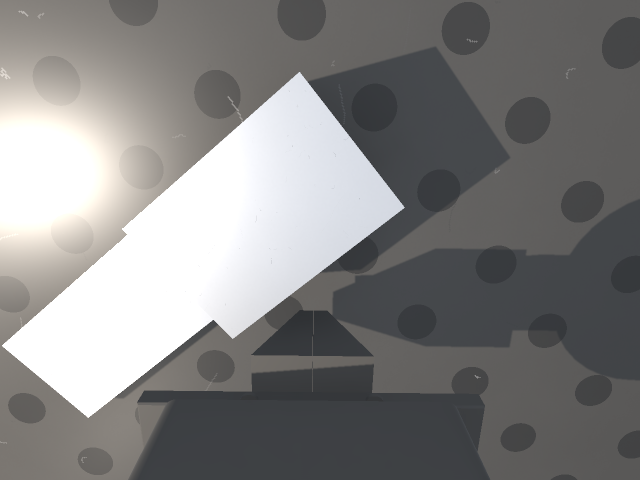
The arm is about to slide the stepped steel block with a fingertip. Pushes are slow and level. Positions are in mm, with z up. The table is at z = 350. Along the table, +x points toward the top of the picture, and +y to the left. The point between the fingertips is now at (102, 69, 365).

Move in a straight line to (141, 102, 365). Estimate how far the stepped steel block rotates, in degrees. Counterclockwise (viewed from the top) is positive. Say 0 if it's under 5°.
0

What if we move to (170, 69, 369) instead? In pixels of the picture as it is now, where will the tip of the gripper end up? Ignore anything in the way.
(312, 160)

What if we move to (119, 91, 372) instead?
(256, 292)

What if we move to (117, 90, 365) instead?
(260, 290)
